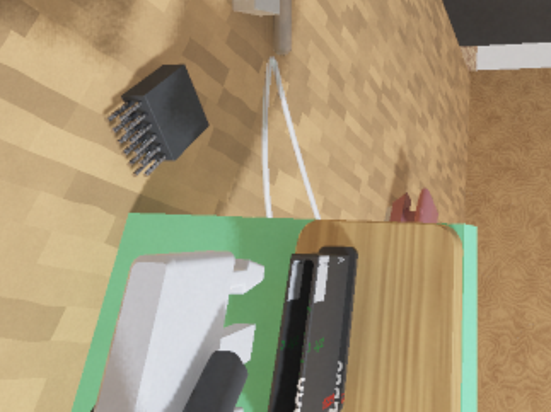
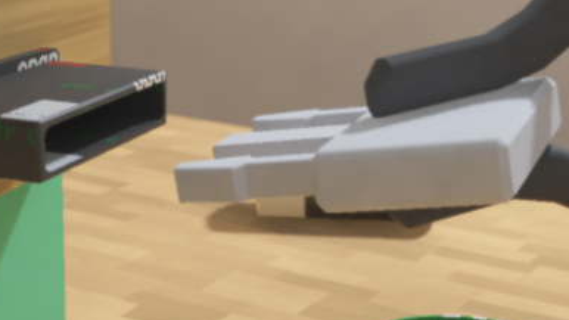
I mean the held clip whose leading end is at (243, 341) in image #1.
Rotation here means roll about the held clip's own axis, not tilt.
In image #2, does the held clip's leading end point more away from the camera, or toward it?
away
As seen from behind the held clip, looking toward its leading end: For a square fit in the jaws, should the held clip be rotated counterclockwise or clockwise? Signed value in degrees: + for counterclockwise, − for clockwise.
0.0
